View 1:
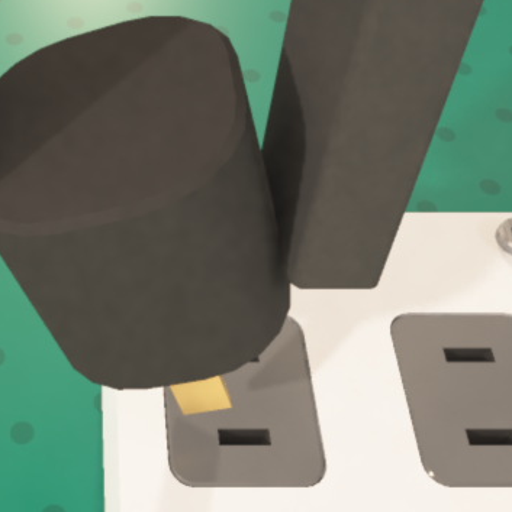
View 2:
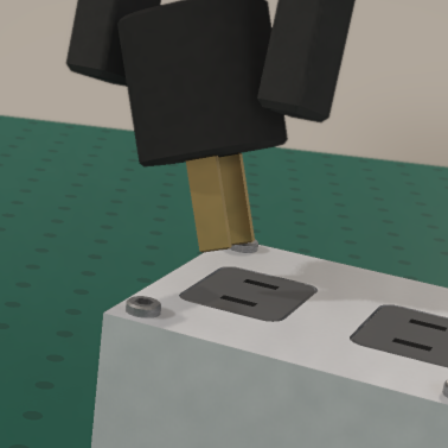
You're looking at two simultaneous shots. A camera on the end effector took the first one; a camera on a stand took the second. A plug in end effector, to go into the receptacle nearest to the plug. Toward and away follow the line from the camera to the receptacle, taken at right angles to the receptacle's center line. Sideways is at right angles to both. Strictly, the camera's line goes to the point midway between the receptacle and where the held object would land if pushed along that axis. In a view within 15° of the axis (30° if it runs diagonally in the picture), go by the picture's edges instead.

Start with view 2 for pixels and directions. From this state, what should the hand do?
Tilt the plug's upper end 16 degrees to the right and 14 degrees nearer to the camera, pivoting on its tip. Shift the plug 5.6 mm to the right and 2.7 mm nearer to the camera. Then slide it straight in.
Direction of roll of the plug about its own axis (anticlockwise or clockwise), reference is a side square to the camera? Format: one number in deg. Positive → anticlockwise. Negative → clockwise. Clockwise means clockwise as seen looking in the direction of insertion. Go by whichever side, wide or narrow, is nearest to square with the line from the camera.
-23
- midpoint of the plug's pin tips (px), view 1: x=203, y=366
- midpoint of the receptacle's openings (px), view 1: x=239, y=394
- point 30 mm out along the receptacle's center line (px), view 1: x=285, y=288
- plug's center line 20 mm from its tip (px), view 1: x=166, y=279
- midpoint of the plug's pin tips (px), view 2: x=228, y=247
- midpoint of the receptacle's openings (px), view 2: x=250, y=292
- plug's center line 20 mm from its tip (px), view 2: x=212, y=147
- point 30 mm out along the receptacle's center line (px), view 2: x=270, y=145
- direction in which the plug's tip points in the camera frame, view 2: [0.16, 0.98, 0.11]
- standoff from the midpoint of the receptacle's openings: 7.9 mm
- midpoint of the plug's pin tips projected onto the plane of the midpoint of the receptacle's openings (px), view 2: x=223, y=284
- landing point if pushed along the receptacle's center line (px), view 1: x=195, y=390
